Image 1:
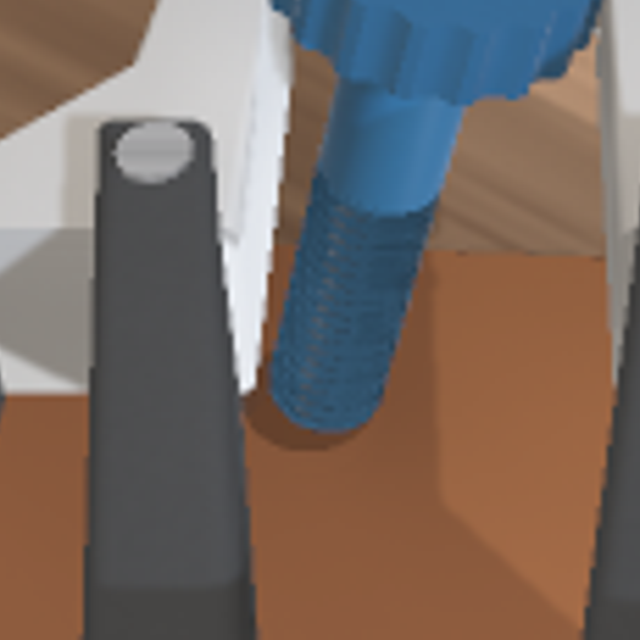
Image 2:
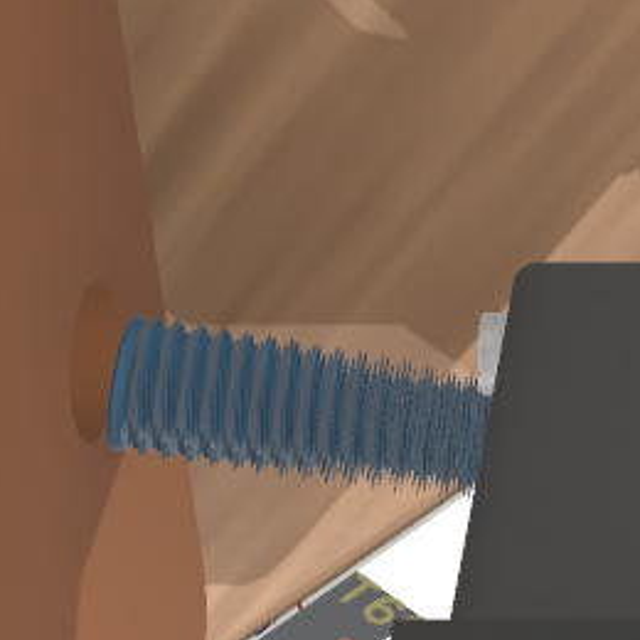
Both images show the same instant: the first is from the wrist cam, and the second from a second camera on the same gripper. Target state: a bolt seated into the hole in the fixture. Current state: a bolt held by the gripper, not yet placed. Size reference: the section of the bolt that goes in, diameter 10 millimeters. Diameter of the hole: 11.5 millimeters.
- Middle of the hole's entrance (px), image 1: (309, 394)
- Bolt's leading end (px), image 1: (325, 386)
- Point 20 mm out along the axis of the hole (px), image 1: (310, 235)
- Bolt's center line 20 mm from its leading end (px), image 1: (366, 227)
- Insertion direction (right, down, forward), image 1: [-0.06, 0.79, 0.61]
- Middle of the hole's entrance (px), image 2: (95, 361)
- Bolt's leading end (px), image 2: (122, 382)
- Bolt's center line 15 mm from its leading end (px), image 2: (339, 415)
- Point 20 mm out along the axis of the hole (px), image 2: (384, 375)
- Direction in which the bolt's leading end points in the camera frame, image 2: [-0.98, -0.16, -0.14]
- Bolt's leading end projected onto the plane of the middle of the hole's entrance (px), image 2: (95, 380)
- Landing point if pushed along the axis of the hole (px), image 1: (325, 400)
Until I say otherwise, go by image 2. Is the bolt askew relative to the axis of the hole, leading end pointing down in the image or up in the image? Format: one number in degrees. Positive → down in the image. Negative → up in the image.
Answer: -6
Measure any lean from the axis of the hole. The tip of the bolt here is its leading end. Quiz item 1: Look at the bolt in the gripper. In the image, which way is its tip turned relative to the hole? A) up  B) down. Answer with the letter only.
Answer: A
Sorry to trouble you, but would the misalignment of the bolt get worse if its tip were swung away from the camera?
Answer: No
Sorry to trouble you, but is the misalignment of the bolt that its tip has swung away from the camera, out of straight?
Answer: No
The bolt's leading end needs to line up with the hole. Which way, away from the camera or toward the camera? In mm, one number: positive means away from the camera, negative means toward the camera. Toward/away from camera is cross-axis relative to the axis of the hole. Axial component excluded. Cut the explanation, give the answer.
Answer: 0
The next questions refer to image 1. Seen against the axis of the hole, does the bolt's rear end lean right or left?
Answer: Right
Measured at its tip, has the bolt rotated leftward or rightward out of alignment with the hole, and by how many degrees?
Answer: Leftward, 9°
